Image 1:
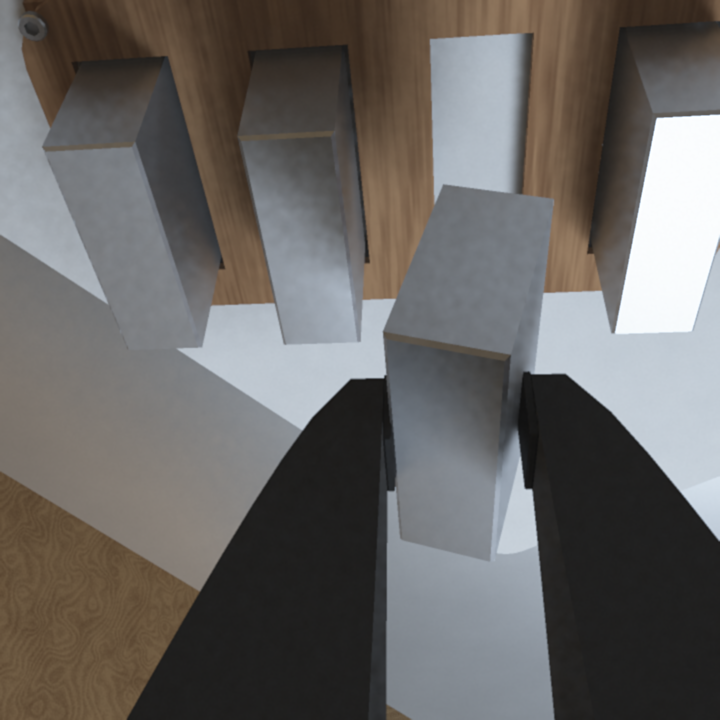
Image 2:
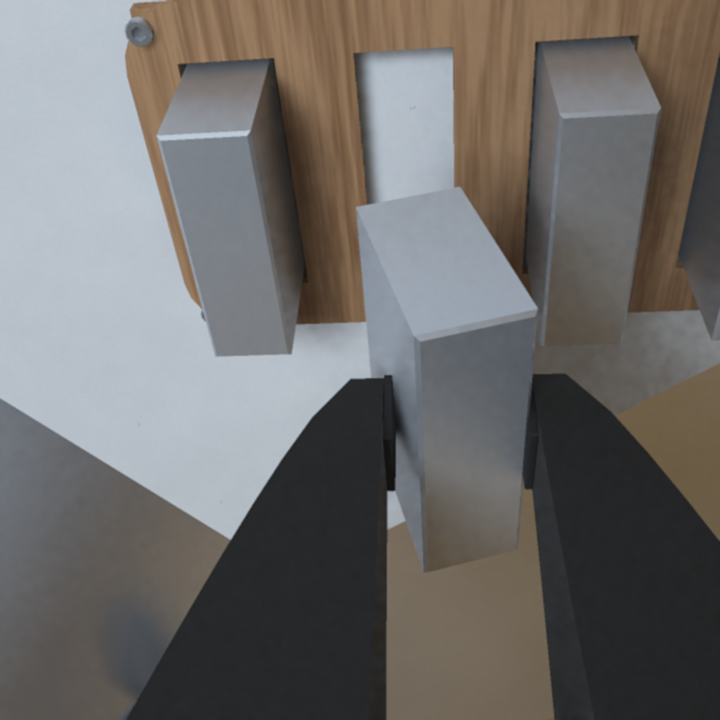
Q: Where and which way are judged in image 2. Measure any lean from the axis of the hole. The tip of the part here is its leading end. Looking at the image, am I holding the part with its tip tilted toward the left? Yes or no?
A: Yes
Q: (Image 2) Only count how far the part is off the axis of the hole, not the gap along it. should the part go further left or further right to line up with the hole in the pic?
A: further left
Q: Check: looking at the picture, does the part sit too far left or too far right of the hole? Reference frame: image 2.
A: Too far right
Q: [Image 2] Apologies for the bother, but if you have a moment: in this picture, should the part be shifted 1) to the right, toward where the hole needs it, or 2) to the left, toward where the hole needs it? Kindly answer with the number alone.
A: 2
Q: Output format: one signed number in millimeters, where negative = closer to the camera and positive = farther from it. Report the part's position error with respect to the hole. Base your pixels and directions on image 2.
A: 1.9
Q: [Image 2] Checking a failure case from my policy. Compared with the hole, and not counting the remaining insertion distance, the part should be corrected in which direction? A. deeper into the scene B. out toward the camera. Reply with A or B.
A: B
